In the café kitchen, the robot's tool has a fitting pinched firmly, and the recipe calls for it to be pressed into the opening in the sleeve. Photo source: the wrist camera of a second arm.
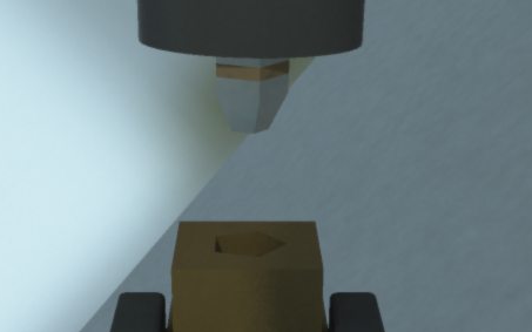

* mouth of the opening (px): x=247, y=243
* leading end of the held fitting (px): x=248, y=128
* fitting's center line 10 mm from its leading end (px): x=250, y=36
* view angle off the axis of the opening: 70°
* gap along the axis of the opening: 17 mm
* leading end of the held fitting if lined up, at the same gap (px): x=247, y=110
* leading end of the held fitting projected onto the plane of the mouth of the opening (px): x=248, y=269
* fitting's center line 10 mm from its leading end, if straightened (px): x=248, y=36
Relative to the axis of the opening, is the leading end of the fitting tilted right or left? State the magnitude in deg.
left, 1°
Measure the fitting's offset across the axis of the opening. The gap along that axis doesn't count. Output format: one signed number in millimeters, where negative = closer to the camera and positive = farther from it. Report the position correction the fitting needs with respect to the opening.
9
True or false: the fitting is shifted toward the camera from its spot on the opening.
True
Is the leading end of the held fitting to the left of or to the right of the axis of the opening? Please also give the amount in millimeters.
0 mm
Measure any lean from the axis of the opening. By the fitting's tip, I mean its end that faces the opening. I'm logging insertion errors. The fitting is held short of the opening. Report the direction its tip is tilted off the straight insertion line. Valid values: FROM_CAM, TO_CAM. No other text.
FROM_CAM
